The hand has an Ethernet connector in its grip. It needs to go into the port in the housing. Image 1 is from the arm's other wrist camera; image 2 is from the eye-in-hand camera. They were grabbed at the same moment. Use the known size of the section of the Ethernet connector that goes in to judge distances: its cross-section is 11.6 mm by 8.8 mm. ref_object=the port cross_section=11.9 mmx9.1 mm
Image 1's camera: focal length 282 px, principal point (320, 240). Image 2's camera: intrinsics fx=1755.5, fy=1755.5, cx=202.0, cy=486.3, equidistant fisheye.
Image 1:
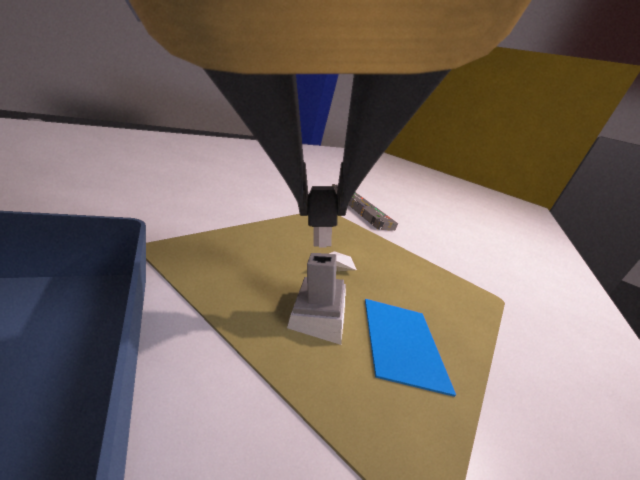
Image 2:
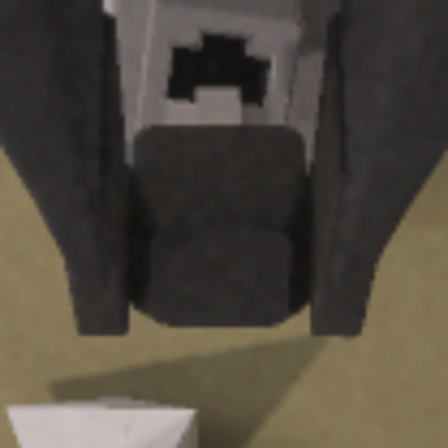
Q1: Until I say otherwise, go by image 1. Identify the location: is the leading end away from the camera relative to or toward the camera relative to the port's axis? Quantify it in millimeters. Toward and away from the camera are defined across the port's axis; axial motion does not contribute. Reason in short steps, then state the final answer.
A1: Image 1: leading end at (322, 244), port at (322, 258)
Image 2: leading end at (217, 132), port at (218, 79)
Let g be the gap along the axis, d the offset away from image 1's camera, and s the offset to the right in image 1
s ≈ 0.2 mm
In image 1 it looks 9.6 mm out along the axis: 0.89 g + 0.46 d = 9.6
In image 2 it looks 6.2 mm out along the axis: 0.35 g + 0.93 d - 0.03 s = 6.2
Solving: g = 9.1 mm, d = 3.2 mm
=> Away, 3.2 mm
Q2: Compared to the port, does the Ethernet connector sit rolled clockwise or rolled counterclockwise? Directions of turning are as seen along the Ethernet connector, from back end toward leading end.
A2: Counterclockwise
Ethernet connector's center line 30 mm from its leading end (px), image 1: (322, 200)
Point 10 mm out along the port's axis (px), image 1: (322, 245)
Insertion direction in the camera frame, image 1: [0.00, 0.92, 0.40]
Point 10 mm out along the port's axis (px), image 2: (219, 109)
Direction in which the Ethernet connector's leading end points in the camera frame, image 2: [0.00, -0.55, 0.83]
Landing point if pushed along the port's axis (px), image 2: (216, 103)
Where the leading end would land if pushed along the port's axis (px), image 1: (322, 256)
